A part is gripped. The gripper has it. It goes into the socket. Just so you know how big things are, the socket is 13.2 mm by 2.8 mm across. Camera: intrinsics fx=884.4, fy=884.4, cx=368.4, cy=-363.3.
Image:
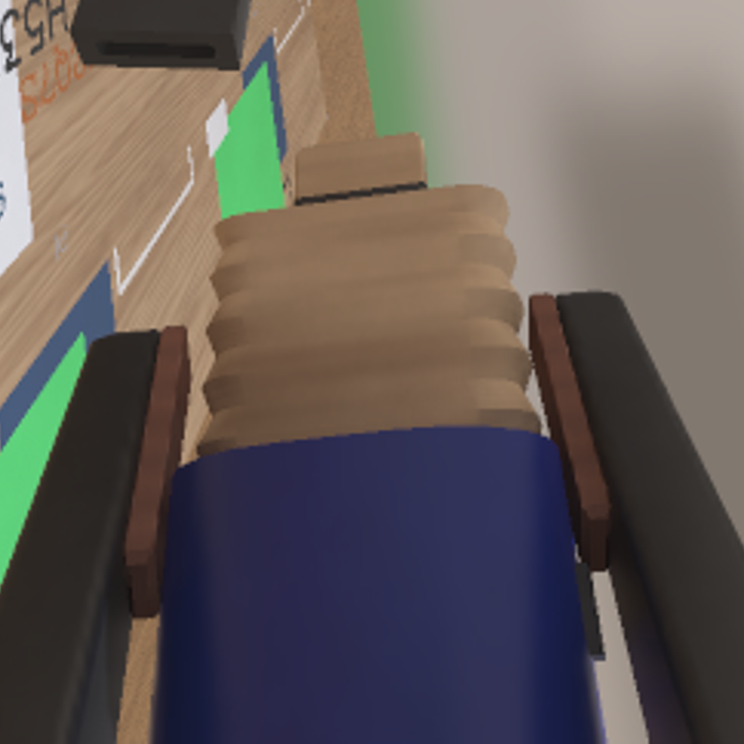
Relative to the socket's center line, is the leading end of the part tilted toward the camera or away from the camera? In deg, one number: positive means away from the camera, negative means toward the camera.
-1
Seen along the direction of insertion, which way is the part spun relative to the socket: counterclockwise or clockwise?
It's spun counterclockwise.
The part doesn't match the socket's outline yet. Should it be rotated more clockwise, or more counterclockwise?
It should be rotated more clockwise.
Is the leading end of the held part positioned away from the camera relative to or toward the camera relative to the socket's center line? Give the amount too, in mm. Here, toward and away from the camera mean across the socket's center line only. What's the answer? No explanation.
Toward, 4.2 mm
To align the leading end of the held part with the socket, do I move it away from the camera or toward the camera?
Away
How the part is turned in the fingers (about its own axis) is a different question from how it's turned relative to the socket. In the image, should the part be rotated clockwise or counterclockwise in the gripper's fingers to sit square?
clockwise
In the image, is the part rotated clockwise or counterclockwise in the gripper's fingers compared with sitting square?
counterclockwise
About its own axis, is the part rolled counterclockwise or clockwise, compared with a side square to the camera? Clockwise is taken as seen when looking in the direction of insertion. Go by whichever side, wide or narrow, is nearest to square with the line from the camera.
Counterclockwise
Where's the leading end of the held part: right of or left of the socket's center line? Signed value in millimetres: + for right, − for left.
22.6
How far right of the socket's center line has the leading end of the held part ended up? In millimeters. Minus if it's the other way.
22.6
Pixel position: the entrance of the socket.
(156, 50)
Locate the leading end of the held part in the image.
(359, 144)
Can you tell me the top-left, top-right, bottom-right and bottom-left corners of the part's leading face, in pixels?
(297, 147), (417, 131), (421, 141), (303, 157)
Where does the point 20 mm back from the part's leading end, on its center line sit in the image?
(369, 403)
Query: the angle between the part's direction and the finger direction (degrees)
26°
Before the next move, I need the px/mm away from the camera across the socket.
4.7
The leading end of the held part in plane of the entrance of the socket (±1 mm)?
No
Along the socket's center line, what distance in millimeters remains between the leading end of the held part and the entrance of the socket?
9.2 mm
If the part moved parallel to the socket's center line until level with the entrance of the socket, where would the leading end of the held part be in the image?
(363, 55)
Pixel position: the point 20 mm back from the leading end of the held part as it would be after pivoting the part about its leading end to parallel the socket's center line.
(346, 401)
